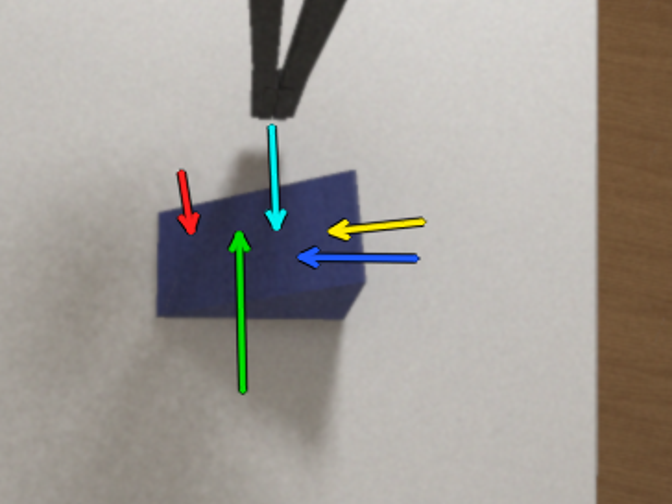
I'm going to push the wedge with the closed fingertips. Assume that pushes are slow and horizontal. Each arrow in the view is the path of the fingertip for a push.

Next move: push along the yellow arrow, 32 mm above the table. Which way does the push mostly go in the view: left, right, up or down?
left

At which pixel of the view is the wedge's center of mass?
(279, 252)

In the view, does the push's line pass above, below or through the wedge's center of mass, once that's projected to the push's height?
Through it

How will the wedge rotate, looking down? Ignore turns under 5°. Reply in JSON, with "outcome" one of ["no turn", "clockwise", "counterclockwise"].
{"outcome": "no turn"}
